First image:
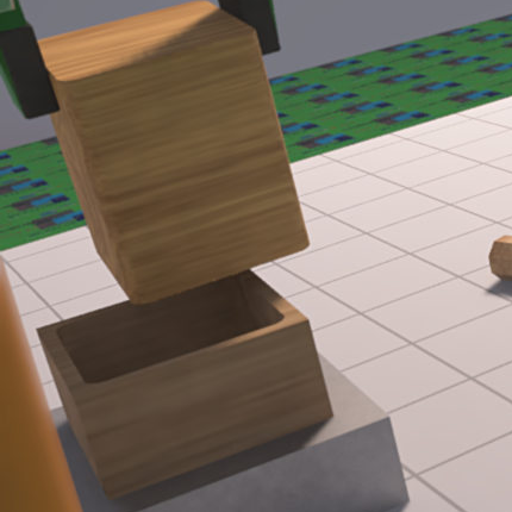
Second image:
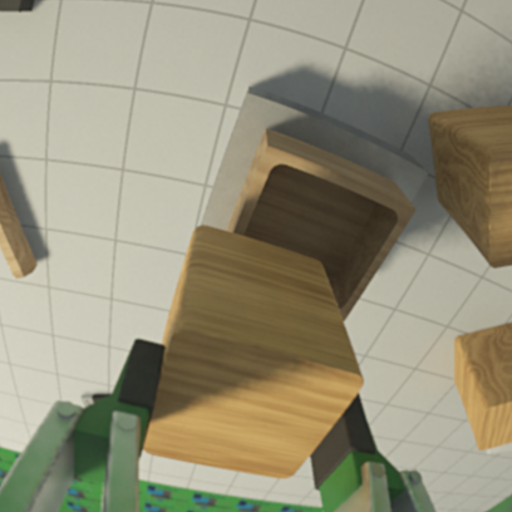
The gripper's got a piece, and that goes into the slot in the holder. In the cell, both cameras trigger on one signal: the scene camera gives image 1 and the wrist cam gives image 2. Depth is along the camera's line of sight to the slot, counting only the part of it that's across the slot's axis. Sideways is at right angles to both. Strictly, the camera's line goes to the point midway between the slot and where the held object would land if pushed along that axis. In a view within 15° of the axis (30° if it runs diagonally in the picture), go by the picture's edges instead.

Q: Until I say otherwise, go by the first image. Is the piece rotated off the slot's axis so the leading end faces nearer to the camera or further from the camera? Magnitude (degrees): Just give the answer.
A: further, 5°

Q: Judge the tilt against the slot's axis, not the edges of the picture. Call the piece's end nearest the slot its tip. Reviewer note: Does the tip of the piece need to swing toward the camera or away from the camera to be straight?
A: The tip needs to swing 5° toward the camera.

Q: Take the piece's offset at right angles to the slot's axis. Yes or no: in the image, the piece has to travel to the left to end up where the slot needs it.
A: Yes

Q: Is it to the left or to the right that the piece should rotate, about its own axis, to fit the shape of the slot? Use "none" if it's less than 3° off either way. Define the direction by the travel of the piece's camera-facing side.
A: none

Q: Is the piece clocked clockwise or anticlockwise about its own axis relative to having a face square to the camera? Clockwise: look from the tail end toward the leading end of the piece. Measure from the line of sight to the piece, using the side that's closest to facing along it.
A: anticlockwise

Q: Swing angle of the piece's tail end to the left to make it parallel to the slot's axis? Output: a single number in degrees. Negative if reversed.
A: -1

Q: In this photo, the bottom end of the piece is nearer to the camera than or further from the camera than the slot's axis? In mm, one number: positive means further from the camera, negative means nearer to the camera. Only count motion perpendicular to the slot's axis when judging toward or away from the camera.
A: 35.0

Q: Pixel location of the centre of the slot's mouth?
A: [167, 324]

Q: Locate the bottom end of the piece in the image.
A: [201, 248]

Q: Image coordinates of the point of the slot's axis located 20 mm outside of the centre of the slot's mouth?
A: [149, 263]

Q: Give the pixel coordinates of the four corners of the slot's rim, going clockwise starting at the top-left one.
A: [53, 328], [234, 271], [289, 319], [87, 387]

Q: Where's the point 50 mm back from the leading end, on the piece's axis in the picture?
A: [158, 103]

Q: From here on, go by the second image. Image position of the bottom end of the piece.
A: [240, 297]

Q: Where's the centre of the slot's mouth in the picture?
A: [312, 243]

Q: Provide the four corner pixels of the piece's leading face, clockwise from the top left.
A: [195, 221], [326, 263], [276, 359], [163, 331]

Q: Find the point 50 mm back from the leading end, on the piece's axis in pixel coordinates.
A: [243, 374]

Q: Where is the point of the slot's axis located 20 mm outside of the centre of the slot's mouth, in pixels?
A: [318, 268]

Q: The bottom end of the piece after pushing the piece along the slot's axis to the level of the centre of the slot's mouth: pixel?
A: [241, 284]

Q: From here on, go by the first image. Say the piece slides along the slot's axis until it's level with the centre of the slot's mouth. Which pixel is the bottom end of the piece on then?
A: [209, 276]

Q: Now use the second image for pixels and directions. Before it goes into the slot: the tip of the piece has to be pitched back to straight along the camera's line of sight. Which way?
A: Toward the lens

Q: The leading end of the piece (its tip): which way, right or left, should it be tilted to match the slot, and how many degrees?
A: Right, 4°
